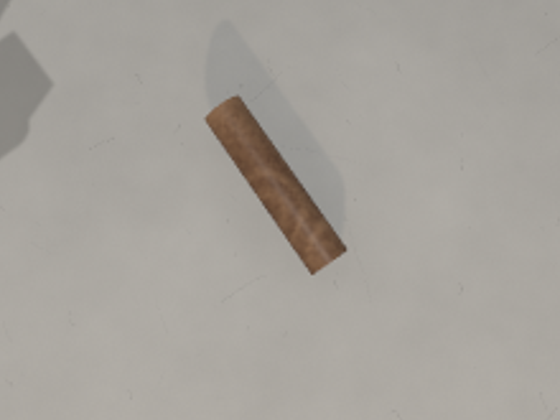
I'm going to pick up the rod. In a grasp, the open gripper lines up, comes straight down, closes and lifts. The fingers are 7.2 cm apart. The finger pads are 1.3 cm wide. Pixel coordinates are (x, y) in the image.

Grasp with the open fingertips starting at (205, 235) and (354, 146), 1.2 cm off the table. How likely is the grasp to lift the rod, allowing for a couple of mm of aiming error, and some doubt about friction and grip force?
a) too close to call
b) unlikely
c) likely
a
